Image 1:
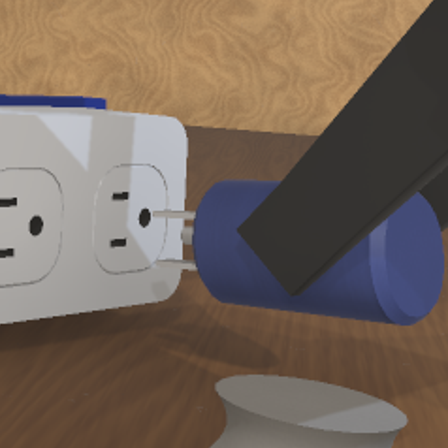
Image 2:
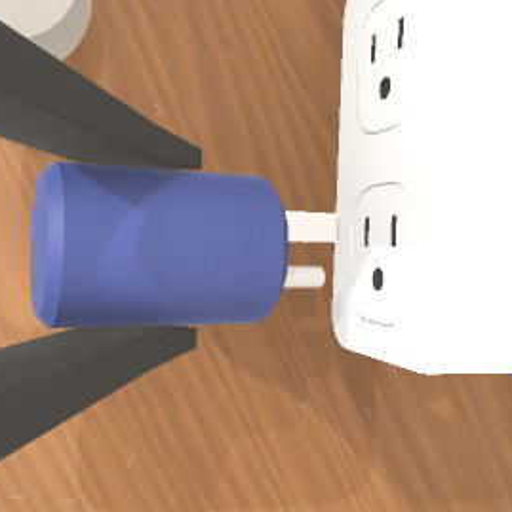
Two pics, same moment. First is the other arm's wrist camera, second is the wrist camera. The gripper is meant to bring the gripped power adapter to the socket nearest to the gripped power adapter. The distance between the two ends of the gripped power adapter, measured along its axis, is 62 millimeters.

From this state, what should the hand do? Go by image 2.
Tilt the gripped power adapter's rear end 6° further from the camera, pivoting on its tip. Shift the gripped power adapter 3 mm nearer to the camera. Then slide it straight in.
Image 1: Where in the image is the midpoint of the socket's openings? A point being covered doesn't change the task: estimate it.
(131, 218)
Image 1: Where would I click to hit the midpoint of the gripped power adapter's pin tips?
(171, 236)
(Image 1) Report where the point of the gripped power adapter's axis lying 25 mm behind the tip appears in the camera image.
(259, 243)
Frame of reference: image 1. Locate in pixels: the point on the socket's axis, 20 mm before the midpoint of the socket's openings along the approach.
(195, 231)
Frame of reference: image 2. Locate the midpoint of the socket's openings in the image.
(378, 253)
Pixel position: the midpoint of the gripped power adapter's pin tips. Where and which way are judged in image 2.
(321, 251)
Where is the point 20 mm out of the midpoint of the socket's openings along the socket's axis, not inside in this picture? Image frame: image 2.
(297, 249)
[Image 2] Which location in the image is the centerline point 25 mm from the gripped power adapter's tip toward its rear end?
(218, 248)
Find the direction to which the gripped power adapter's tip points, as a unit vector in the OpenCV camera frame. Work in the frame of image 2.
[0.91, 0.04, 0.41]
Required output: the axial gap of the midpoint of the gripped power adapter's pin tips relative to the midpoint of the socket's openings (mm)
13 mm
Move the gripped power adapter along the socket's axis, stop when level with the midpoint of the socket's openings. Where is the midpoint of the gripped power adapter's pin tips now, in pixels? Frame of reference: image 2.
(373, 253)
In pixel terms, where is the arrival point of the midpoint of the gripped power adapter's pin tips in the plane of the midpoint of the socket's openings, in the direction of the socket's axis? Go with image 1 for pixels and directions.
(131, 228)
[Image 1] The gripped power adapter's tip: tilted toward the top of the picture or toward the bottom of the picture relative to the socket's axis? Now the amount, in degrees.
down, 6°
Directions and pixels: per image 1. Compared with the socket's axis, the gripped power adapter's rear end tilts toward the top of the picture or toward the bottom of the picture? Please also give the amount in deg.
up, 6°
